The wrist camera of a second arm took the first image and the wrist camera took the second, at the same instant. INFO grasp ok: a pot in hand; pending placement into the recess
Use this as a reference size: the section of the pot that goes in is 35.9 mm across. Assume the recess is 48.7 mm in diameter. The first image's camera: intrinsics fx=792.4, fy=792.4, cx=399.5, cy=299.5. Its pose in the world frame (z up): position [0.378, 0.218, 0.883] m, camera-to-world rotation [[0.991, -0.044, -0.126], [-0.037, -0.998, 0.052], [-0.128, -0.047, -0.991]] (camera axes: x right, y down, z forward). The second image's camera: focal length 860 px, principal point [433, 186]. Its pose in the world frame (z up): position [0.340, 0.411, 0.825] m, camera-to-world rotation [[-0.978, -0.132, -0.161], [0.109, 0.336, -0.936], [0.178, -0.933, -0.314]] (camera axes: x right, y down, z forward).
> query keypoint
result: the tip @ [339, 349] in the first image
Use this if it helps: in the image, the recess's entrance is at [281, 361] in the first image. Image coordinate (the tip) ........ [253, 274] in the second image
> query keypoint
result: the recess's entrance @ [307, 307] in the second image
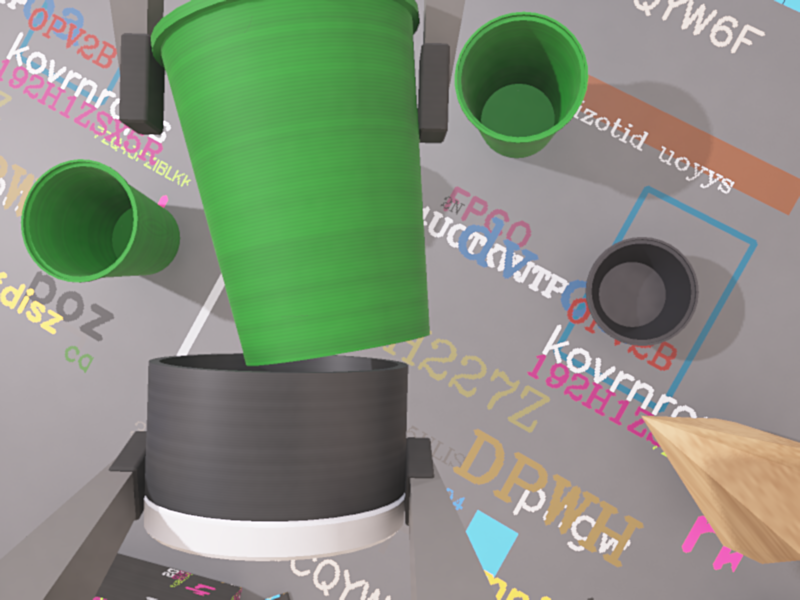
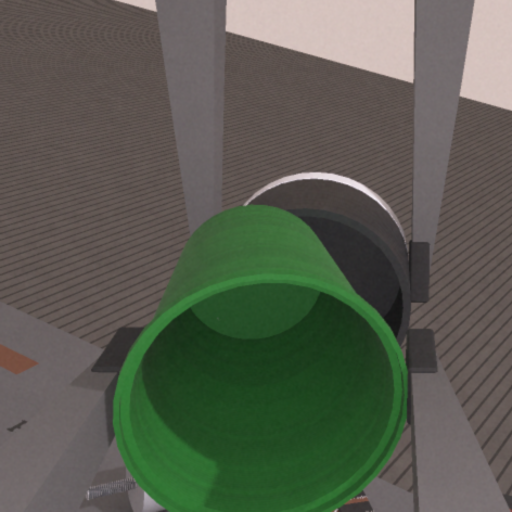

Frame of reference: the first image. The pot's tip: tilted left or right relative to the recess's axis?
right
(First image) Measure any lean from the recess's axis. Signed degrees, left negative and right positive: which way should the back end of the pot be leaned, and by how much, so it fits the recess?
+11°
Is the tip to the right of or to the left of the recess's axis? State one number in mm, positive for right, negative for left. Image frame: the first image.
11
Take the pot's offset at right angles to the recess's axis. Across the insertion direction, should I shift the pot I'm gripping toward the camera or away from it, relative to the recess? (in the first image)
I should shift it away from the camera.
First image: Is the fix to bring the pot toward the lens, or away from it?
Away from the lens, 11 mm.
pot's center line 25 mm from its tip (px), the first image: [318, 222]
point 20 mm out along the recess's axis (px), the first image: [284, 265]
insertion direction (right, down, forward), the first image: [-0.03, 1.00, -0.01]
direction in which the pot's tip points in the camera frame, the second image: [-0.23, -0.29, 0.93]
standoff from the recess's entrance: 3 mm
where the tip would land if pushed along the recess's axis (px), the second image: [255, 269]
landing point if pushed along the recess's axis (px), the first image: [338, 367]
